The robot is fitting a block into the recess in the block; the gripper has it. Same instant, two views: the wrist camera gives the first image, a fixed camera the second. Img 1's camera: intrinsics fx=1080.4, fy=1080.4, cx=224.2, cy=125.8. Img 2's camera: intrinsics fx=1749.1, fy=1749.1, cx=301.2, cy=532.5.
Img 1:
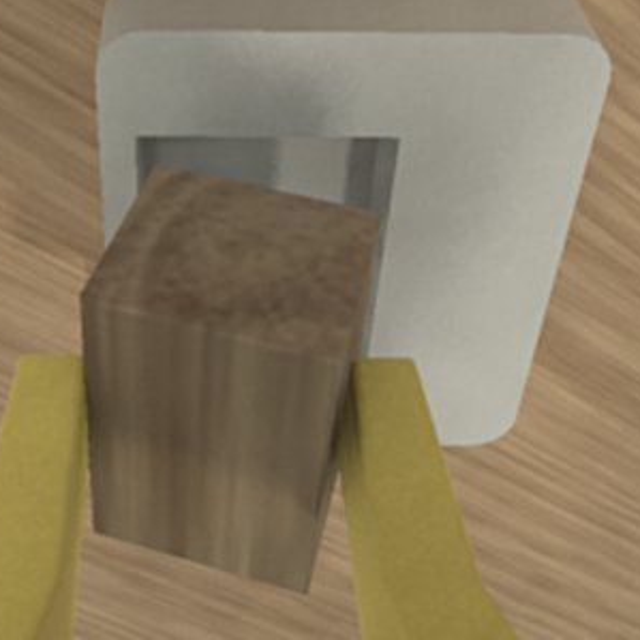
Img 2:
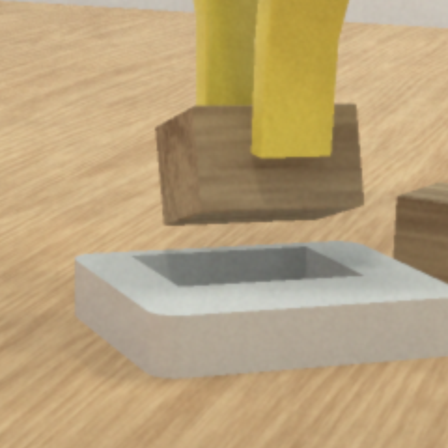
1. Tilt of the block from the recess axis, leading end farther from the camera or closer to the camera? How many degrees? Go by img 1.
farther, 2 degrees
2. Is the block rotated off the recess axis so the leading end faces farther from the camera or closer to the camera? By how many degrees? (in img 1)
farther, 2 degrees
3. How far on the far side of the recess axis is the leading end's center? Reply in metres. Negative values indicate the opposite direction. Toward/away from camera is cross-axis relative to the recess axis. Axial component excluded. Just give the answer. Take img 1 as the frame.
-0.0050
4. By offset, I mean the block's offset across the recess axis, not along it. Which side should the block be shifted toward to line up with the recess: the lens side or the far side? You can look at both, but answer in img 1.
the far side
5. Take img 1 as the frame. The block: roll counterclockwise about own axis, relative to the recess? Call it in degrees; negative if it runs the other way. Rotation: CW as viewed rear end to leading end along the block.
-1
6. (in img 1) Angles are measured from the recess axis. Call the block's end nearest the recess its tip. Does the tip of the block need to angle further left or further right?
Further left
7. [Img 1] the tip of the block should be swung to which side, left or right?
left
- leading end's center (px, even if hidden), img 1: (257, 310)
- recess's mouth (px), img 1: (260, 272)
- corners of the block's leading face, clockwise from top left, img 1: (160, 165), (379, 212), (343, 437), (159, 388)
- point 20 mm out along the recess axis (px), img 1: (267, 372)
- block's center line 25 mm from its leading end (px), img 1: (205, 447)
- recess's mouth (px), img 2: (246, 265)
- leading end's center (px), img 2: (263, 216)
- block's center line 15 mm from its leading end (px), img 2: (258, 159)
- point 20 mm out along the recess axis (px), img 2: (248, 190)
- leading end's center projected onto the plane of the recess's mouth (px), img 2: (261, 263)
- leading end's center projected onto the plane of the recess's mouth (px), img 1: (254, 249)
